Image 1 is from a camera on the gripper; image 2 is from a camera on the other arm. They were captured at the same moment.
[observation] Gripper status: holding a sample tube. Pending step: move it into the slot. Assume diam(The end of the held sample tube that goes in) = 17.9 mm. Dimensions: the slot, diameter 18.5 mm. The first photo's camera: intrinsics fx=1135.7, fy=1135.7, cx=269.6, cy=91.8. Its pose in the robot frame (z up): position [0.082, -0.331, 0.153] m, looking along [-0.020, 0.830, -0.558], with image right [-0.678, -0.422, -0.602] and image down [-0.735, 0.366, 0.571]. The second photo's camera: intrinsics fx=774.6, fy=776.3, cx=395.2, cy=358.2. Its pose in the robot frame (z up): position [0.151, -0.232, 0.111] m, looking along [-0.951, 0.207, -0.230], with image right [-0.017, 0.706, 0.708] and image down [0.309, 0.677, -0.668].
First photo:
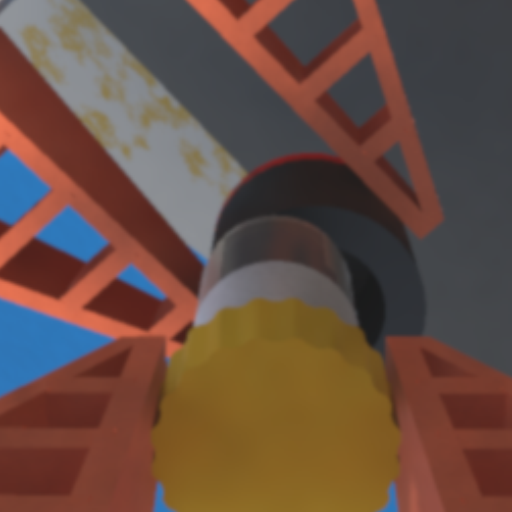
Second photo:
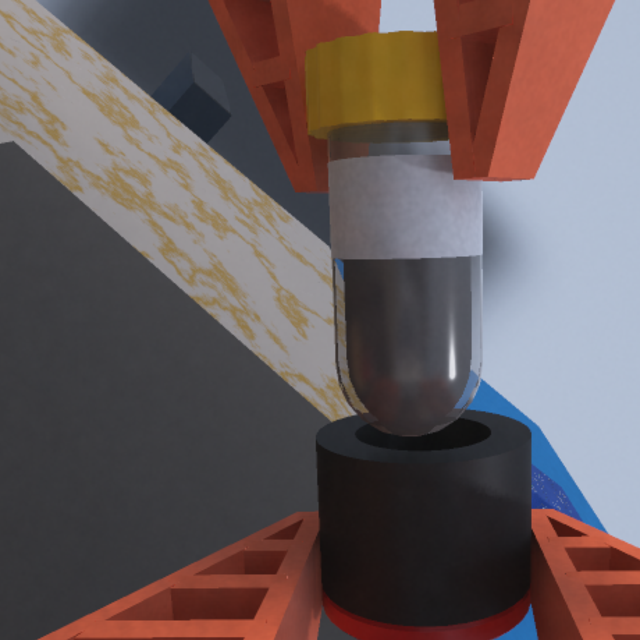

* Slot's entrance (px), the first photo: (314, 311)
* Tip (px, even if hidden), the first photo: (276, 262)
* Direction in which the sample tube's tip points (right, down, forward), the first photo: [0.01, -0.23, 0.97]
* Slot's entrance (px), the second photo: (423, 431)
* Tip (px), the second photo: (410, 432)
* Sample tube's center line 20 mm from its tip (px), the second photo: (407, 270)
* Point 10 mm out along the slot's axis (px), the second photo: (421, 358)
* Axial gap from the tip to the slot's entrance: 2.3 mm
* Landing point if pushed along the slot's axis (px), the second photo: (411, 450)
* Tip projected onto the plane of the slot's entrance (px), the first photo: (276, 256)
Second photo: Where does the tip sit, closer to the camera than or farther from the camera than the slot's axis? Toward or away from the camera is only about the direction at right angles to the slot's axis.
Closer
